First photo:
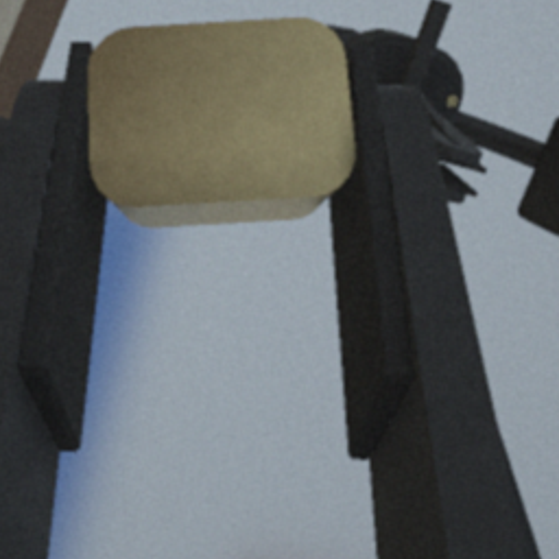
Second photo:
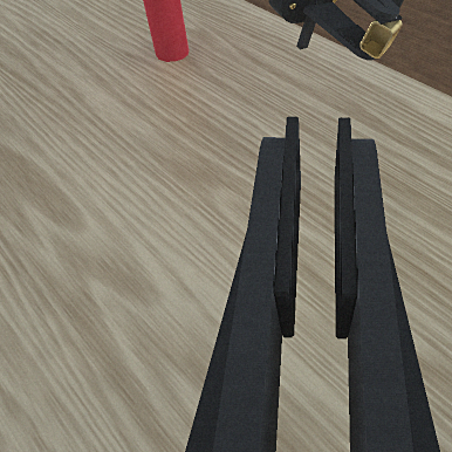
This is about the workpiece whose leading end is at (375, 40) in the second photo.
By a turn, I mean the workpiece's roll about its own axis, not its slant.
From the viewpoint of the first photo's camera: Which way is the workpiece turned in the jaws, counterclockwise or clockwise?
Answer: counterclockwise
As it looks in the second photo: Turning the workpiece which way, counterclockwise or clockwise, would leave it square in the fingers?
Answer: counterclockwise
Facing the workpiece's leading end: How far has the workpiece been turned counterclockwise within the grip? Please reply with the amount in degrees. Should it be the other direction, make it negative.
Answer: -4
